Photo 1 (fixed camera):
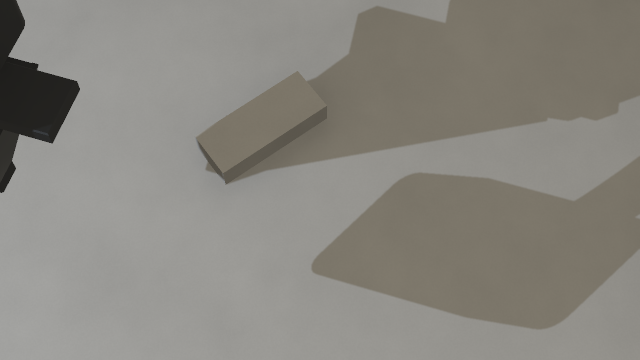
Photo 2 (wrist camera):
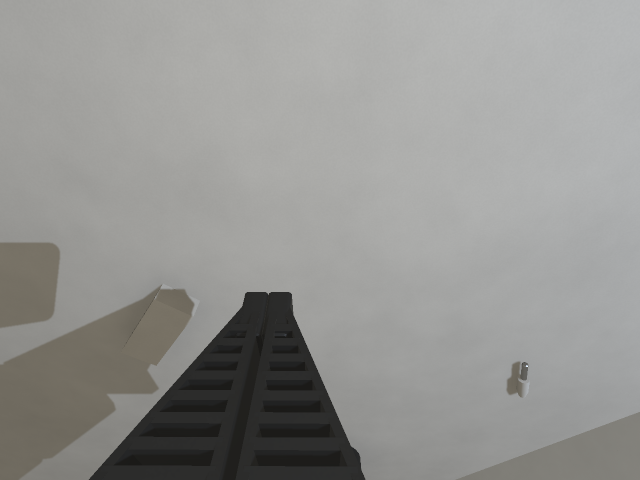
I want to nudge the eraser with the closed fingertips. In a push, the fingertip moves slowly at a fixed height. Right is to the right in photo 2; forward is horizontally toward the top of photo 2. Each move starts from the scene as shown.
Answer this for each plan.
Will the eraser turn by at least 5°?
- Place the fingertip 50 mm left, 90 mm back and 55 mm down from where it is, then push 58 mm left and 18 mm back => Yes.
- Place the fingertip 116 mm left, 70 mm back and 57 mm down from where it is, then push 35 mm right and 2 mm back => Yes.
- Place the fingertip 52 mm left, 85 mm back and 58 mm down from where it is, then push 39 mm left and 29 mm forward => Yes.
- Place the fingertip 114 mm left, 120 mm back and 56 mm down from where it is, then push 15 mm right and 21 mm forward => No.
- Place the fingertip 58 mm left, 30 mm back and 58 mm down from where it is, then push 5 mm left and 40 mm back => Yes.
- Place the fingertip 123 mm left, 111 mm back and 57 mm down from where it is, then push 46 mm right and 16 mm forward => Yes.
